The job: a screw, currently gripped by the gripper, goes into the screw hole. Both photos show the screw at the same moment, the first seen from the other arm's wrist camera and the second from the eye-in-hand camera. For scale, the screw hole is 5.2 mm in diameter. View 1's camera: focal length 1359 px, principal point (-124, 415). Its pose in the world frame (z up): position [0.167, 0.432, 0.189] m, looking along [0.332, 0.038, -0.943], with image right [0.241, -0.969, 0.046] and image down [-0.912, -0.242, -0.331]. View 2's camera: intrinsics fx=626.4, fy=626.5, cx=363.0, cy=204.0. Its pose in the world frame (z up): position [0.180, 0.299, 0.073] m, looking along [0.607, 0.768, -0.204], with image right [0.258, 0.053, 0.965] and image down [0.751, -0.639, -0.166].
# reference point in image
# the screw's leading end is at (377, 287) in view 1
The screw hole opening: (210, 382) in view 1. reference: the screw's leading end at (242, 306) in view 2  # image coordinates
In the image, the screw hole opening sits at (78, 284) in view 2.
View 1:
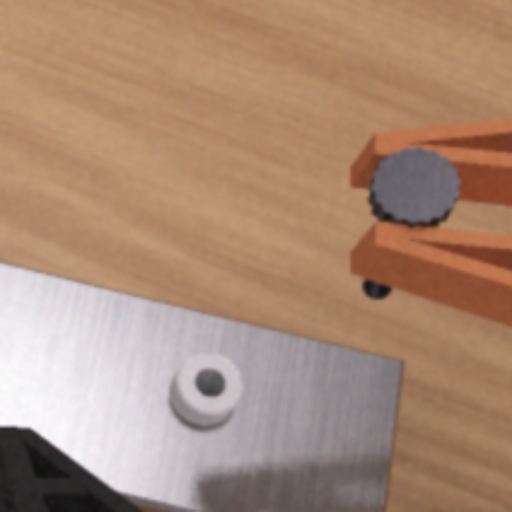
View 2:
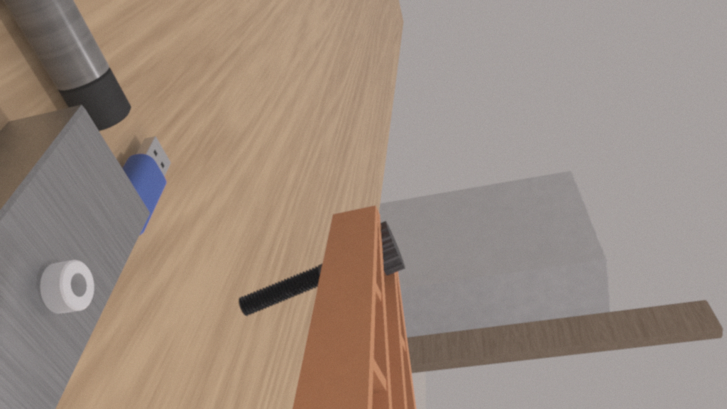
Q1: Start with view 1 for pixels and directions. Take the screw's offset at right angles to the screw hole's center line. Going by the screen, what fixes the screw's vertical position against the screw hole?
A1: Bring it higher
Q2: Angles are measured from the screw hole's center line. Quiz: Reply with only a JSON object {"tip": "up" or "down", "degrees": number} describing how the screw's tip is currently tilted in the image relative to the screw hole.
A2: {"tip": "up", "degrees": 2}
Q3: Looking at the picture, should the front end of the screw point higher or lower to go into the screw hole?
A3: lower
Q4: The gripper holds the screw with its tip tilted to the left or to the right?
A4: The tip is tilted to the right.
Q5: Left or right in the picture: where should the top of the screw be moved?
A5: Right
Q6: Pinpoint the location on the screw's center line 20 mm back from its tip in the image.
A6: (400, 226)
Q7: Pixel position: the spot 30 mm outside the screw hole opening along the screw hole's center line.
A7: (268, 308)
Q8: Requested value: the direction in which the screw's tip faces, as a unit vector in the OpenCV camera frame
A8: [0.20, 0.29, 0.94]
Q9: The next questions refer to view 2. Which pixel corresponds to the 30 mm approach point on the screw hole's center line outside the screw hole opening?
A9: (205, 264)
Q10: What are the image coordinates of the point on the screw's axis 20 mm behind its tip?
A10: (339, 267)
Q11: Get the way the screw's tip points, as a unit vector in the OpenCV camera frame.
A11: [-0.92, 0.38, 0.08]
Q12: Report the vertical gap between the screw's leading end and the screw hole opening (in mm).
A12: 40.0
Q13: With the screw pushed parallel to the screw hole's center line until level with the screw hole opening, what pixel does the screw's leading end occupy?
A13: (61, 333)
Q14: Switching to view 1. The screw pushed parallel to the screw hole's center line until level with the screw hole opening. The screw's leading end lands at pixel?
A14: (281, 389)
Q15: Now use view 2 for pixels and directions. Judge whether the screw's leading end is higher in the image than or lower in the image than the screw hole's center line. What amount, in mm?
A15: 9.4 mm lower
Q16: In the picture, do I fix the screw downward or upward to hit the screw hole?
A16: Fix it upward in the picture.
